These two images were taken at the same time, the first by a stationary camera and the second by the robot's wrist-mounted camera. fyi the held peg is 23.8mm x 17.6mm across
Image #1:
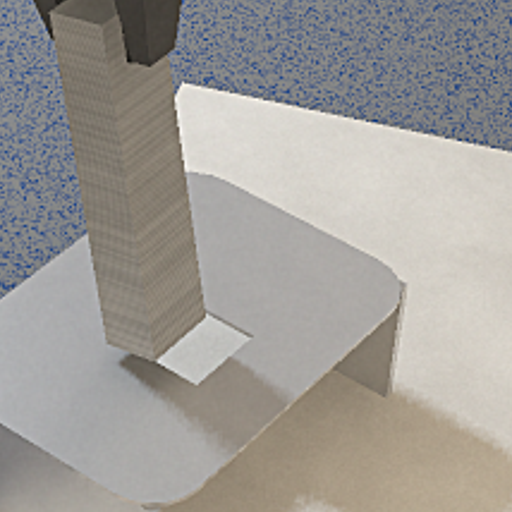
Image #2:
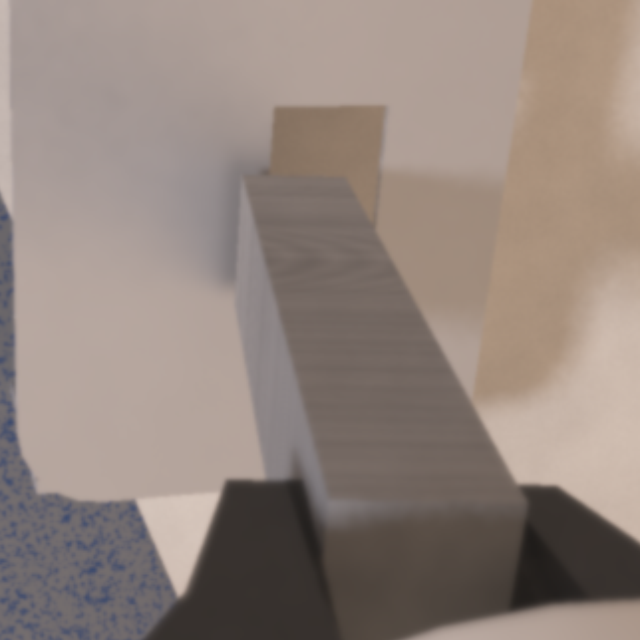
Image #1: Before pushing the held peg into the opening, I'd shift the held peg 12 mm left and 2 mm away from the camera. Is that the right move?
No. That move goes the wrong way. Tilt the held peg's back end 10° right and 6° towards the camera, pivoting on its tip. Move the held peg 12 mm right and 2 mm away from the camera. Then guide it straight in.
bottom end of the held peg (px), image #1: (156, 330)
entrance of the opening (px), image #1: (196, 343)
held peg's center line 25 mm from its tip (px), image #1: (145, 258)
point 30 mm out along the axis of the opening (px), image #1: (202, 264)
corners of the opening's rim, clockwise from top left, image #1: (138, 351), (196, 304), (253, 335), (196, 385)
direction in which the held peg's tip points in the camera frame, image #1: [0.12, 0.84, 0.53]
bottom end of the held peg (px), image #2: (288, 242)
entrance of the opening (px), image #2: (325, 183)
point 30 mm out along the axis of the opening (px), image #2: (391, 233)
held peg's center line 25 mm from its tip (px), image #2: (306, 294)
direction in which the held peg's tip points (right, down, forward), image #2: [-0.01, -0.42, 0.91]
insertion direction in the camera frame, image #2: [-0.22, -0.40, 0.89]
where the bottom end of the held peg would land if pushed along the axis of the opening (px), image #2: (277, 232)
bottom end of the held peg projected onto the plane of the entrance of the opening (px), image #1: (155, 346)
